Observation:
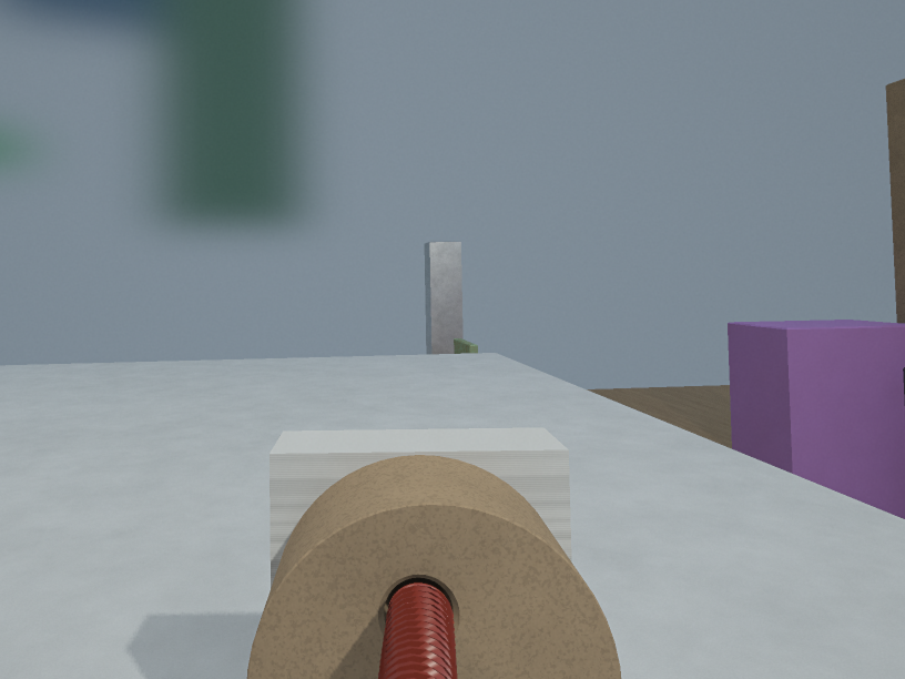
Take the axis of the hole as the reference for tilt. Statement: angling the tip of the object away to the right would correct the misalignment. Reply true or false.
false

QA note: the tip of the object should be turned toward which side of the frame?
Left

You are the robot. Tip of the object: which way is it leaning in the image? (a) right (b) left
a

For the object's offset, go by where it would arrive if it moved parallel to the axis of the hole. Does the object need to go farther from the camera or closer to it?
Farther from the camera, by 2 mm.
